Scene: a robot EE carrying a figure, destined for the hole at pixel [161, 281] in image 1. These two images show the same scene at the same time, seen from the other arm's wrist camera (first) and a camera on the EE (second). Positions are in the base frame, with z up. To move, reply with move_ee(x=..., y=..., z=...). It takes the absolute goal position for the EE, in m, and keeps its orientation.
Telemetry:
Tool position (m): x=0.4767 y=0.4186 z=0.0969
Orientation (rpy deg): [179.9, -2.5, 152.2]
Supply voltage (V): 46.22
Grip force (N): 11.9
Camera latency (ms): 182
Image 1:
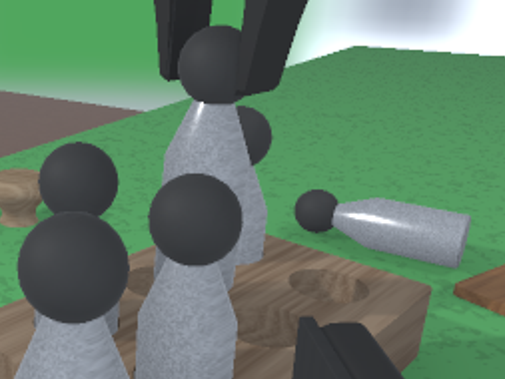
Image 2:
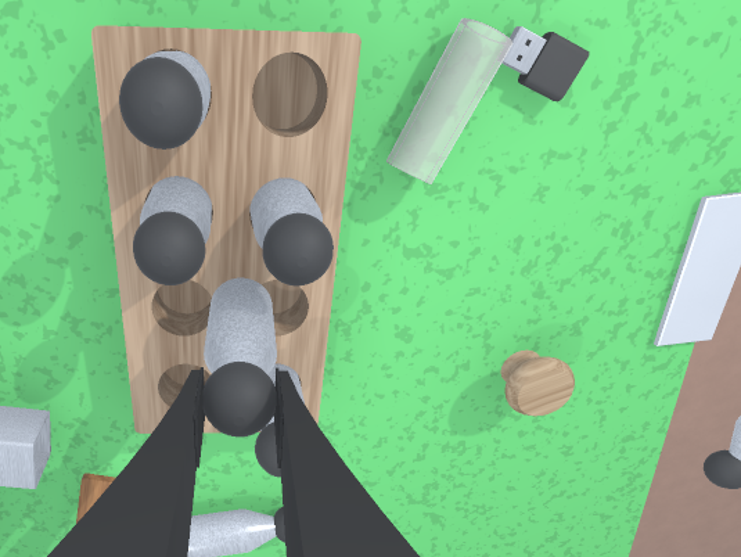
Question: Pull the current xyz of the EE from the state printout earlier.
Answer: x=0.4767 y=0.4186 z=0.0969
